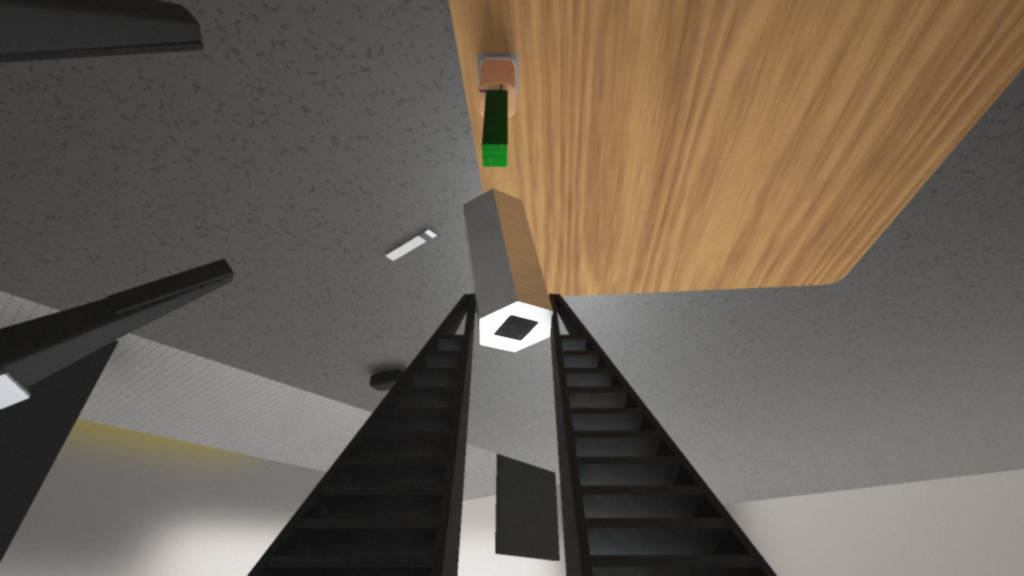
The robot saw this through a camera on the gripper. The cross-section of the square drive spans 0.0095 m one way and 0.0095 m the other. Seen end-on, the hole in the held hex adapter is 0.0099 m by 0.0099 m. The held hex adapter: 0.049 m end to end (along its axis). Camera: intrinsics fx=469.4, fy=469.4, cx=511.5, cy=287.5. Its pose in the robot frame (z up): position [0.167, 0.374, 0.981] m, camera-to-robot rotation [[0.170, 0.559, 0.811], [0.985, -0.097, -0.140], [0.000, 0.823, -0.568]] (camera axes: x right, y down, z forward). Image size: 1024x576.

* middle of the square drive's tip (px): [494, 155]
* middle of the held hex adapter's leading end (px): [492, 215]
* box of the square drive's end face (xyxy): [481, 144, 507, 166]
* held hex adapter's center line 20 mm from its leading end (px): [501, 255]
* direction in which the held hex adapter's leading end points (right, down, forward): [-0.16, -0.74, 0.65]
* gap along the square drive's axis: 27.3 mm
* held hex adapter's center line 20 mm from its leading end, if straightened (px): [490, 256]
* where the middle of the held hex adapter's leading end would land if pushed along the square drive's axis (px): [494, 168]

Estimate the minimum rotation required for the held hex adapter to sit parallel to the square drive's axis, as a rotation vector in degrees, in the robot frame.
[9, -2, 1]

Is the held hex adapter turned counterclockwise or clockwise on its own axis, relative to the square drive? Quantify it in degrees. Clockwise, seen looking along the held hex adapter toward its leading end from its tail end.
31.7 degrees clockwise

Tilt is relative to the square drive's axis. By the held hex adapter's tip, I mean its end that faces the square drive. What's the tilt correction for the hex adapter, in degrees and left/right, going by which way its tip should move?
9.2° right

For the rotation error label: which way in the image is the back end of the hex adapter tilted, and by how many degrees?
Right, 9.2°

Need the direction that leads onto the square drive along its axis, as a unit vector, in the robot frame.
[0.11, -0.02, -0.99]

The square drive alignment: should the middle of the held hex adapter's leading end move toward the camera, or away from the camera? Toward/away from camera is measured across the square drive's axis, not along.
toward

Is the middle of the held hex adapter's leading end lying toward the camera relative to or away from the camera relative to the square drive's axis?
away
